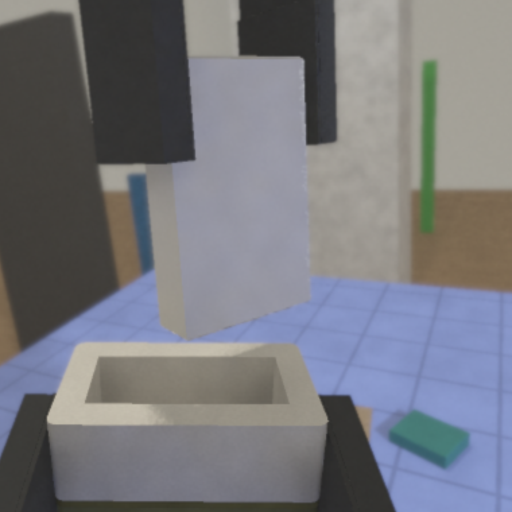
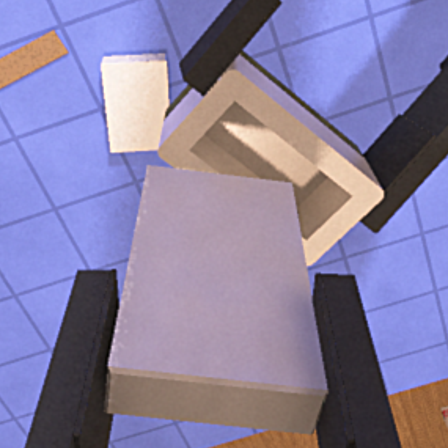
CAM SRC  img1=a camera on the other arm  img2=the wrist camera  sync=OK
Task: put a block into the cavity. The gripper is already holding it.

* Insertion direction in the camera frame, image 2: [0.00, -0.32, 0.95]
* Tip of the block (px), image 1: [238, 314]
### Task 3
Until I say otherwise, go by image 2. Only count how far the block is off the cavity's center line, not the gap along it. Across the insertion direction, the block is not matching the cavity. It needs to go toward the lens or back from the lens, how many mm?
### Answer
Back from the lens, 3.0 mm.
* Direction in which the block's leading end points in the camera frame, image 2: [0.02, -0.45, 0.90]
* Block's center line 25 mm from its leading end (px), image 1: [231, 210]
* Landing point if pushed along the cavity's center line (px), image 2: [216, 169]
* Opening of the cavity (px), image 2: [272, 173]
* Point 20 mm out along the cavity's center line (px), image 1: [186, 298]
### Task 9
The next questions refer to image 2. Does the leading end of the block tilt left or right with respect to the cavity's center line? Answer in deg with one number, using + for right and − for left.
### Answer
2
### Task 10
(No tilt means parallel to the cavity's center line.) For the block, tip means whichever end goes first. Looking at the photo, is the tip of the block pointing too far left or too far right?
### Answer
It's pointing too far right.
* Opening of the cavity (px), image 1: [186, 378]
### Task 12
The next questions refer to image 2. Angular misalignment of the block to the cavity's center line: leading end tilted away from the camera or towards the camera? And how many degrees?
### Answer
8° towards
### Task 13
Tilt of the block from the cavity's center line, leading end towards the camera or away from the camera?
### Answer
Towards
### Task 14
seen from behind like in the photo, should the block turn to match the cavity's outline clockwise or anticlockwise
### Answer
clockwise
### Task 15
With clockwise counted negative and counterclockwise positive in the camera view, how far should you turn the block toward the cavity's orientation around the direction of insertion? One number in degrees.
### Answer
-33°
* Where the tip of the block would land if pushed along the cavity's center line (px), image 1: [236, 357]
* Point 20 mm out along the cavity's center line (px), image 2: [280, 212]
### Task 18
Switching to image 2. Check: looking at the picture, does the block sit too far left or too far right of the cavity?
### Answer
Too far left
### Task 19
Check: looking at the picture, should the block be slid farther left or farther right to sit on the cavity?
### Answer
Farther right
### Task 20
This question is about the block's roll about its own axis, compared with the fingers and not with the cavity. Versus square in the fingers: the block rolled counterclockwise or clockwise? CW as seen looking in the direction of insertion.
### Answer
Clockwise
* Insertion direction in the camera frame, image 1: [0.01, 0.95, 0.32]
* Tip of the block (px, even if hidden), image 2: [216, 190]
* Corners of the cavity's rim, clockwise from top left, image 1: [98, 356], [275, 356], [289, 404], [84, 403]
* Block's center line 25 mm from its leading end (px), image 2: [216, 262]
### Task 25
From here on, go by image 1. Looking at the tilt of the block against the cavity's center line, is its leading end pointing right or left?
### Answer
Right
